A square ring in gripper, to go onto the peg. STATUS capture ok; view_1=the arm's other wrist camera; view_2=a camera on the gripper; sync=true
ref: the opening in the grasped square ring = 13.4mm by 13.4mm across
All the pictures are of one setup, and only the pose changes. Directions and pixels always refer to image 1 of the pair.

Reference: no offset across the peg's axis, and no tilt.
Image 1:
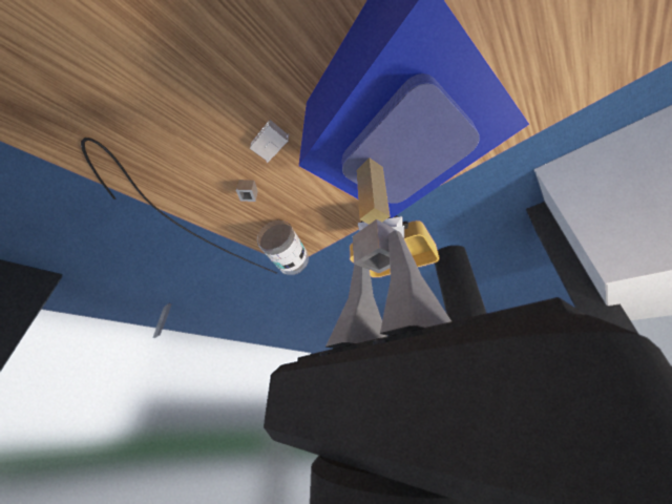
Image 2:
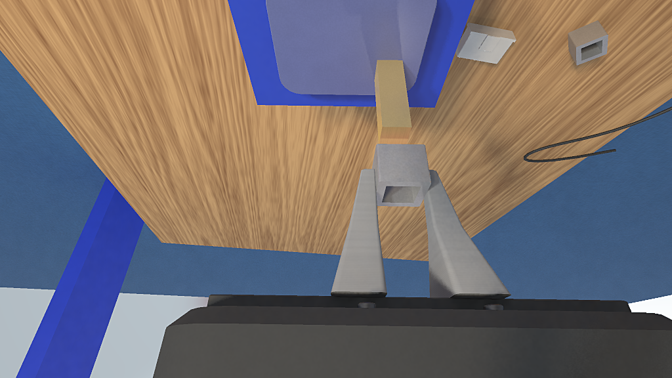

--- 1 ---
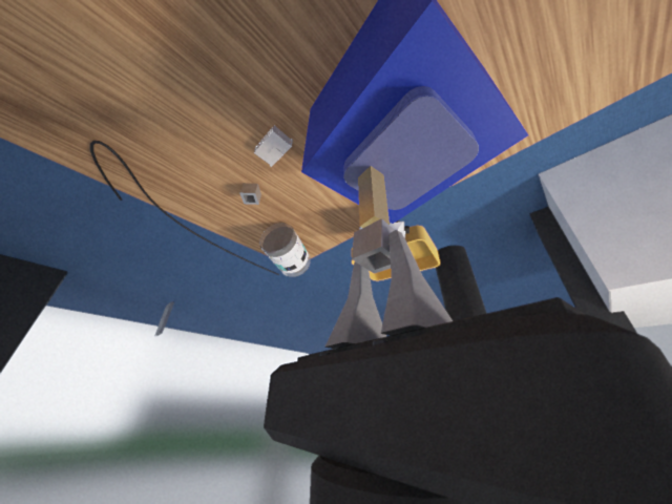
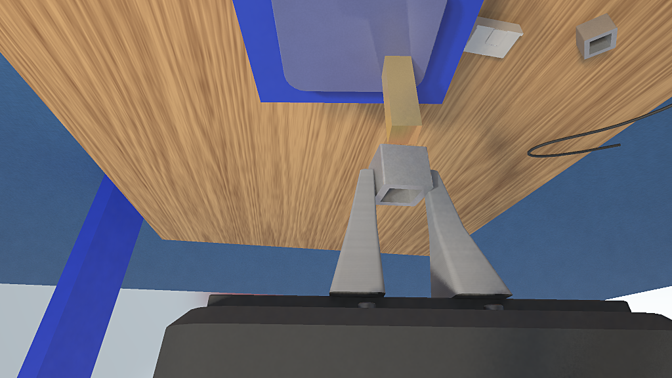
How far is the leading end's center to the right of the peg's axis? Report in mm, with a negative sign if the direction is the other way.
+1
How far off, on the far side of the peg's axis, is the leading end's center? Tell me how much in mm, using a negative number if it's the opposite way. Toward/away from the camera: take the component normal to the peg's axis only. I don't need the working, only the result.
-5
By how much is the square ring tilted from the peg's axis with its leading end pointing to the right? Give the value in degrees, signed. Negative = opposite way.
+4
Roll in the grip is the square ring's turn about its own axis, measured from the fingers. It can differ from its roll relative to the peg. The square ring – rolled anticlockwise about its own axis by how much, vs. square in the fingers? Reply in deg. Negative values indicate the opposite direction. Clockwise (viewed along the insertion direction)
-9
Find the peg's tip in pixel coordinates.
x=374, y=225
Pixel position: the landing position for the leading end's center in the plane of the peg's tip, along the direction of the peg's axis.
x=376, y=220
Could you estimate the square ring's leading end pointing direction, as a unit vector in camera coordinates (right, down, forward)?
[0.11, -0.84, 0.53]
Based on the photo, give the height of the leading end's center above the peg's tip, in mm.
10
